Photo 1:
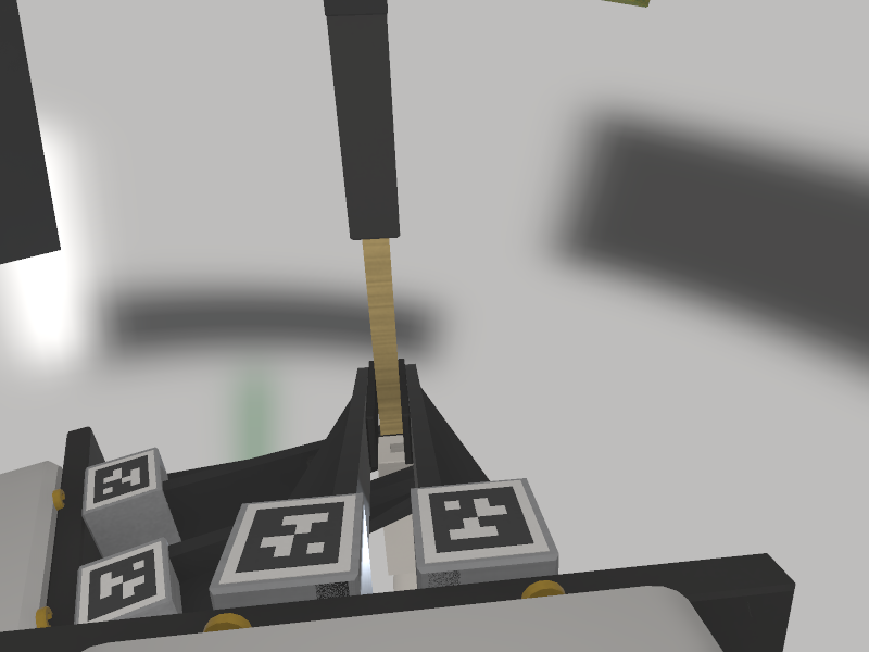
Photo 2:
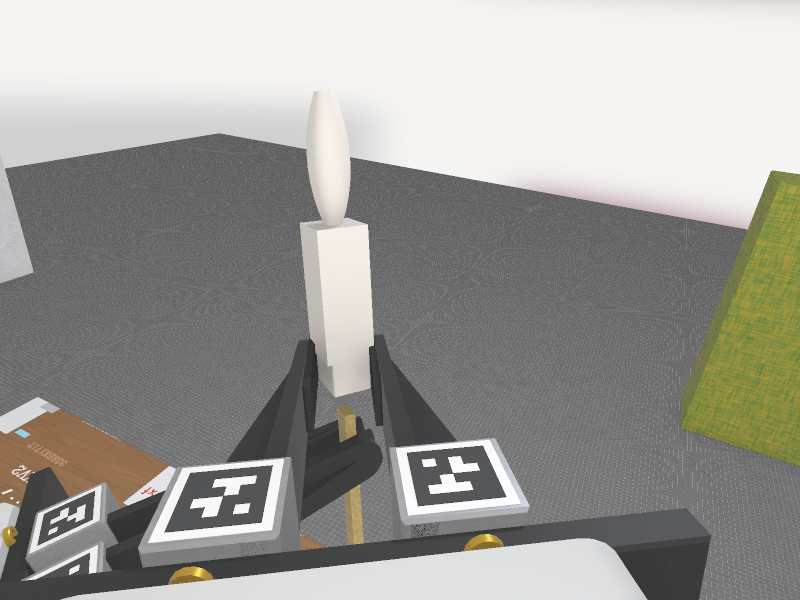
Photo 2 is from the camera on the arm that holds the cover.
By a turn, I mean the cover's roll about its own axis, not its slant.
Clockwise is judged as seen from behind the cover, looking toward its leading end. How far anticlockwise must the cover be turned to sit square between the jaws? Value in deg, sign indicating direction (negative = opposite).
-21

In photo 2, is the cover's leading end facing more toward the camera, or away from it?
away
